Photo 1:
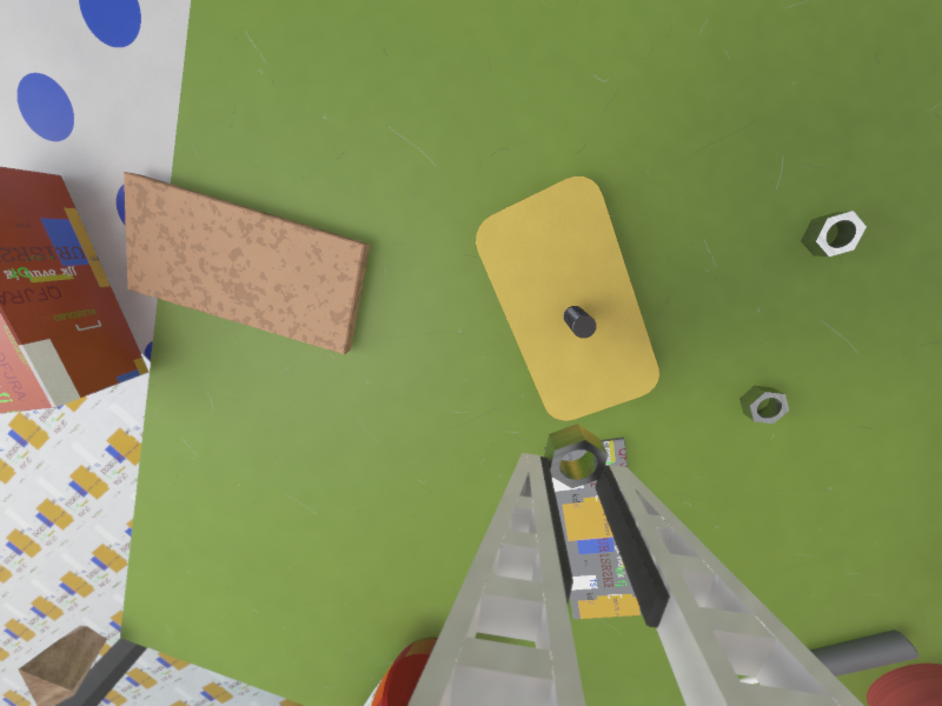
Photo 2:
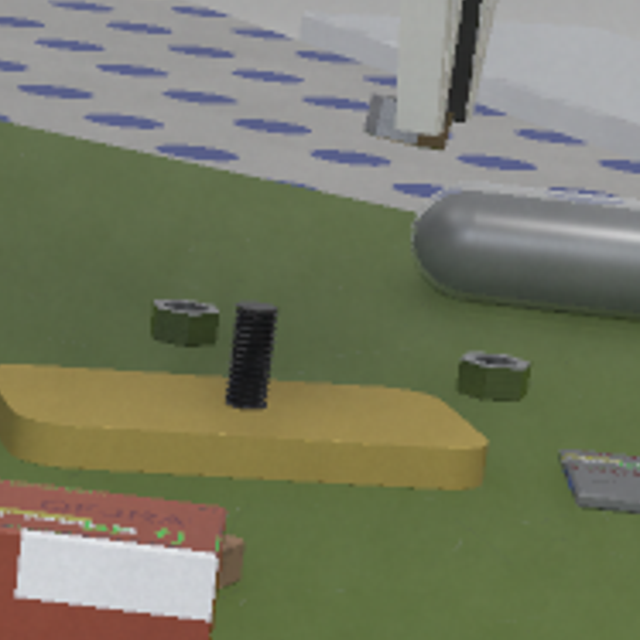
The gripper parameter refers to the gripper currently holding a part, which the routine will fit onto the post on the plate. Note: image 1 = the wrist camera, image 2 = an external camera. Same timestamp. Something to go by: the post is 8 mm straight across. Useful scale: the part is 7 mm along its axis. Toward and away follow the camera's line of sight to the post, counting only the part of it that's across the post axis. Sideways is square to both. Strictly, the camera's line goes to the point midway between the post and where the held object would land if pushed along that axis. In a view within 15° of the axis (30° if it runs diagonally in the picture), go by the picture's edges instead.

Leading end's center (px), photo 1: (570, 446)
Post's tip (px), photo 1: (584, 327)
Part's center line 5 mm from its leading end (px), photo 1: (576, 460)
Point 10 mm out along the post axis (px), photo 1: (591, 335)
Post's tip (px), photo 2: (257, 305)
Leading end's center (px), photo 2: (403, 141)
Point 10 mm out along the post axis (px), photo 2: (264, 251)
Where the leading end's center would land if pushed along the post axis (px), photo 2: (378, 333)
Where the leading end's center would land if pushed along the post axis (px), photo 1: (552, 392)

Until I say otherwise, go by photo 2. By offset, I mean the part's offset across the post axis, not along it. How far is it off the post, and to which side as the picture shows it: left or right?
21.8 mm to the right

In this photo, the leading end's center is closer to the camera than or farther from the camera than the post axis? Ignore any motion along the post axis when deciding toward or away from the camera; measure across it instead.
Closer

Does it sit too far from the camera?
No.

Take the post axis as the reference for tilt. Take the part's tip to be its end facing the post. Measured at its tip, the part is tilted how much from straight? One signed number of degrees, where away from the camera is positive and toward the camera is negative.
-4.5°

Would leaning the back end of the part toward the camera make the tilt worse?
No
